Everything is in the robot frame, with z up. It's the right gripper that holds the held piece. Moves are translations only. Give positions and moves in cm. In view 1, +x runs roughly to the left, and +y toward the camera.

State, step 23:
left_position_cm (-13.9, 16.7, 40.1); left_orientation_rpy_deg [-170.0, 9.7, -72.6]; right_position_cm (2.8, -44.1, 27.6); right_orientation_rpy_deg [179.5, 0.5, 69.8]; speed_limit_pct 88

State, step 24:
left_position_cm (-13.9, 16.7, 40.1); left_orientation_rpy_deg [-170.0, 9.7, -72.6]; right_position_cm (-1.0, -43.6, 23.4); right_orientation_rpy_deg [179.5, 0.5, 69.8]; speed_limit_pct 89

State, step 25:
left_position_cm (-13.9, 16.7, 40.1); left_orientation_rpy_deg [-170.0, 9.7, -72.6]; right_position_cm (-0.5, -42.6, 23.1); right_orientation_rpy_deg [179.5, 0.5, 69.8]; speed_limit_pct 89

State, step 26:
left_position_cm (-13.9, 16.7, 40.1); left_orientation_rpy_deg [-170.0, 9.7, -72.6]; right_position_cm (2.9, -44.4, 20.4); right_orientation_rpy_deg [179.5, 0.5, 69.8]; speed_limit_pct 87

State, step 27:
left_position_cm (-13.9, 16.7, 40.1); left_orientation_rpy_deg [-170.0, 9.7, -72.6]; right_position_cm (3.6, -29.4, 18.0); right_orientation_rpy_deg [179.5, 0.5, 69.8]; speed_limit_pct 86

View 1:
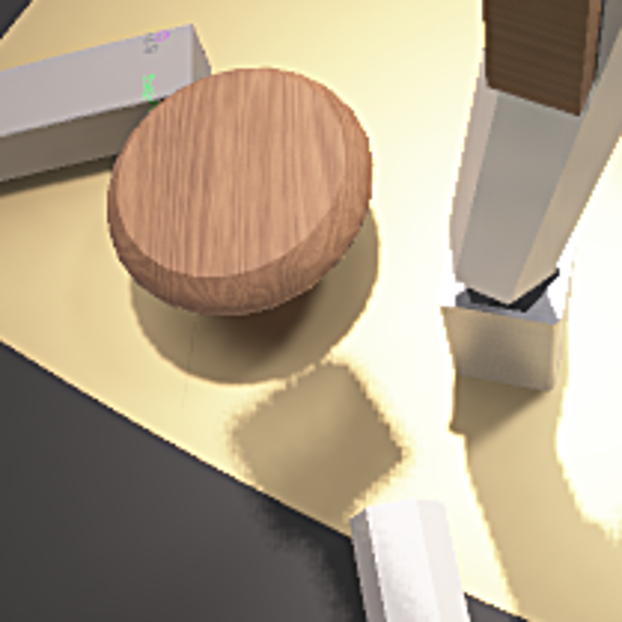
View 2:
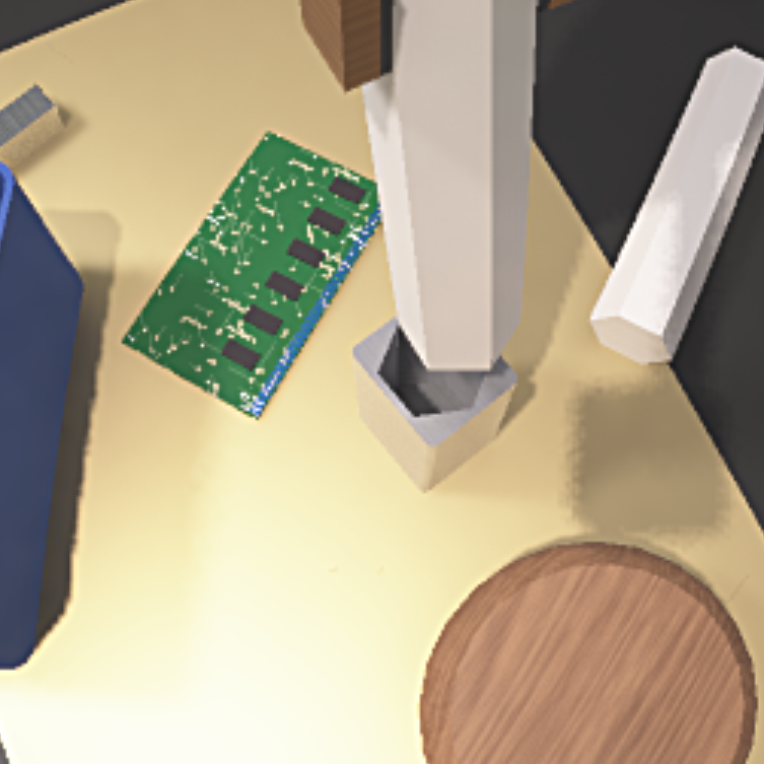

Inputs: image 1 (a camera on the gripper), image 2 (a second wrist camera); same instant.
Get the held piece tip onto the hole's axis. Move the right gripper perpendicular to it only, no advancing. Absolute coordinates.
(3.5, -30.0, 18.0)
